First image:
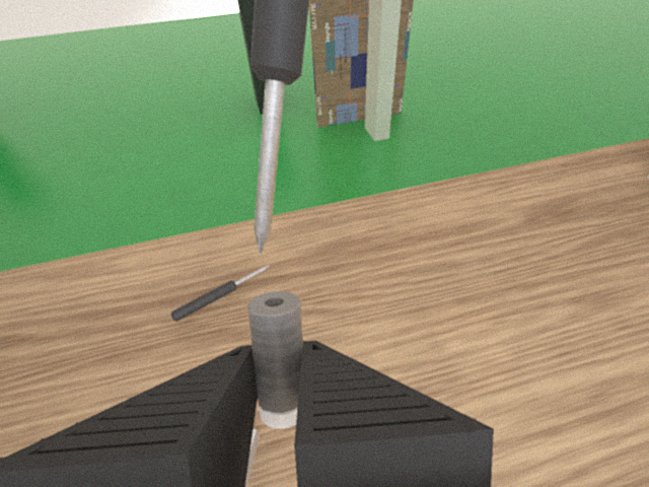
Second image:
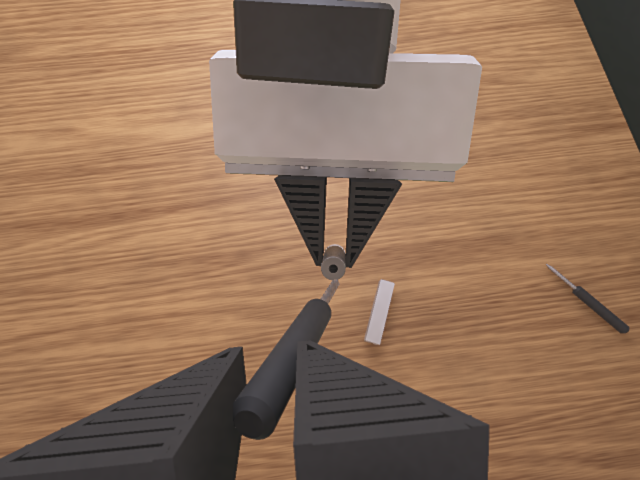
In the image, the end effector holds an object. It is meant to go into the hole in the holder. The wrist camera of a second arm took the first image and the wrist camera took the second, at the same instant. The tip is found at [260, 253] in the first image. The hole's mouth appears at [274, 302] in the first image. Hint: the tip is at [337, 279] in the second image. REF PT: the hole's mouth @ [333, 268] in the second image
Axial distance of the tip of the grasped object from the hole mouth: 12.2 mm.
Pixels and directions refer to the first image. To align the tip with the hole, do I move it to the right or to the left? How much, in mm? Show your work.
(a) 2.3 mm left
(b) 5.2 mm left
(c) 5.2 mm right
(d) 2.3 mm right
Tip at [260, 253], hole at [274, 302]
Gap along the axis ≈ 12.2 mm
Pushed straight in, it lands at [264, 298]
Its miss has a component of 9.2 px to the left
Scale that way ≈ 4.07 px/mm
Offset = 9.2 / 4.07 = 2.3 mm
=> d
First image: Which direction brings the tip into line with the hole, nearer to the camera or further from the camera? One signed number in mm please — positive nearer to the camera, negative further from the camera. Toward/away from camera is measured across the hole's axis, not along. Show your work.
The first image: tip at [260, 253], hole at [274, 302]
The second image: tip at [337, 279], hole at [333, 268]
Let g be the gap along the axis, d the offset away from the first image's camera, and s the offset to the right in the first image
s ≈ -2.3 mm
In the first image it looks 12.0 mm out along the axis: 0.89 g + 0.45 d + 0.01 s = 12.0
In the second image it looks 5.2 mm out along the axis: 0.27 g + 0.95 d + 0.18 s = 5.2
Solving: g = 12.3 mm, d = 2.4 mm
=> 2.4
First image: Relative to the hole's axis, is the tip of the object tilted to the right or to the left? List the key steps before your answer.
Tip at [260, 253]
50 mm back along its center line: [280, 20]
If it were straight, that would be at [237, 15]
The difference has a component of 42.9 px to the right
At about 5.05 px/mm, that's 42.9 / 5.05 = 8.5 mm
Its back end leans asin(8.5 / 50) = 10° that way, so its tip points to the left
=> left
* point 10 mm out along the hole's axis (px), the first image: [270, 264]
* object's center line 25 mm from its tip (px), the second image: [326, 297]
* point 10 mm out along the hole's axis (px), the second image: [332, 274]
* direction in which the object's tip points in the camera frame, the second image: [0.23, -0.19, 0.95]
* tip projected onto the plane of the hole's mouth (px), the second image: [337, 272]
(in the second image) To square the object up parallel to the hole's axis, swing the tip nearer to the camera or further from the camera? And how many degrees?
1° further
